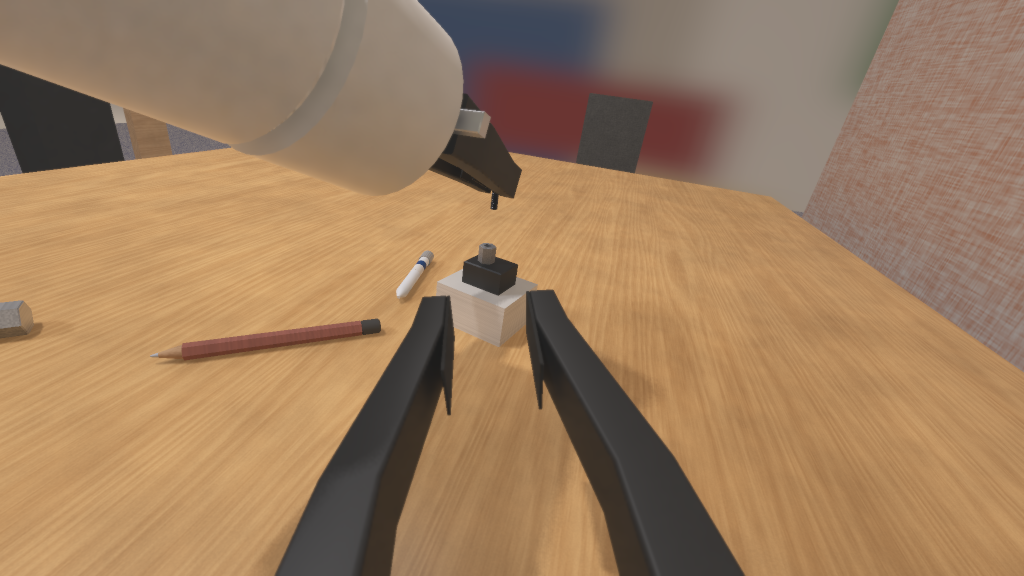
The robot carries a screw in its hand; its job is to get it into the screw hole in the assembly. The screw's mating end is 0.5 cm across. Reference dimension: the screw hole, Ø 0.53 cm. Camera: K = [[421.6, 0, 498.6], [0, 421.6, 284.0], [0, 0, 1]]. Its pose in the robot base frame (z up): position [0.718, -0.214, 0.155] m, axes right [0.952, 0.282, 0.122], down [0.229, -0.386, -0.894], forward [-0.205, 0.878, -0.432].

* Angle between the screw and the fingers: 66°
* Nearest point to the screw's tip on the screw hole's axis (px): [492, 209]
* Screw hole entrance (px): [488, 245]
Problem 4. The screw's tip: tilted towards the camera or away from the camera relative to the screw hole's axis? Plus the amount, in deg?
Hard to tell from this view: probably between 24° towards and 11° away. I'd look again from closer, or from another side.
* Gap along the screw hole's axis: 26 mm
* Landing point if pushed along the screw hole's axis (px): [489, 244]
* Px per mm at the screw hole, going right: 1.4
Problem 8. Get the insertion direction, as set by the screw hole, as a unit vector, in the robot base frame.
[0.00, 0.00, -1.00]
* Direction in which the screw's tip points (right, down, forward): [-0.11, 0.89, 0.44]
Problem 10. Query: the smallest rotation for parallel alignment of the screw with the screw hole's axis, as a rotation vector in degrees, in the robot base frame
[0, 1, 0]
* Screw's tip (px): [493, 209]
